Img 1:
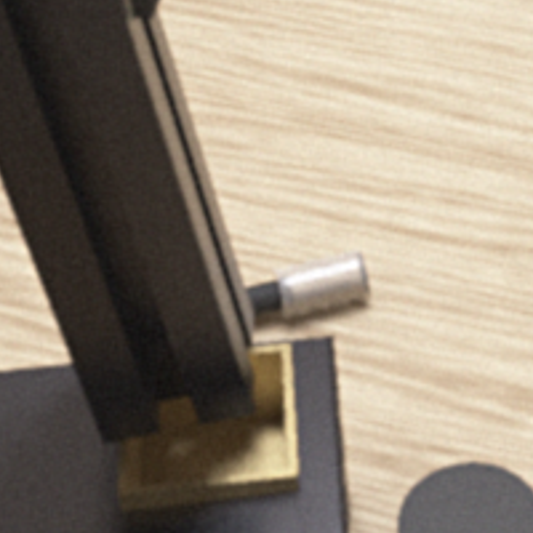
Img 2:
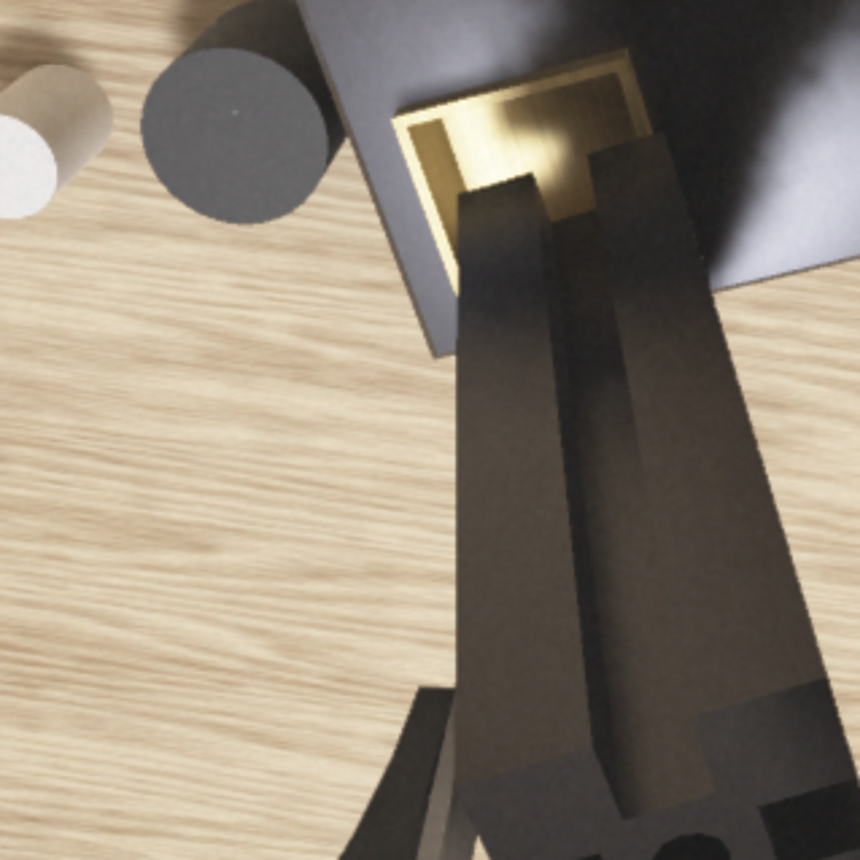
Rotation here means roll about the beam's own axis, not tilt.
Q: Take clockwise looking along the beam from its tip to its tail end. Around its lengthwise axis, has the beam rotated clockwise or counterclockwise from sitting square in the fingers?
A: clockwise

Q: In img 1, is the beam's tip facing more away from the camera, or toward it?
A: away

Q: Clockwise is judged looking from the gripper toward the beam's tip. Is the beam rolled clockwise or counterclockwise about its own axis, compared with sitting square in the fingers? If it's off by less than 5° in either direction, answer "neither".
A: counterclockwise

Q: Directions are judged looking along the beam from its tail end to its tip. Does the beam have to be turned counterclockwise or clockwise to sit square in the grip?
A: clockwise
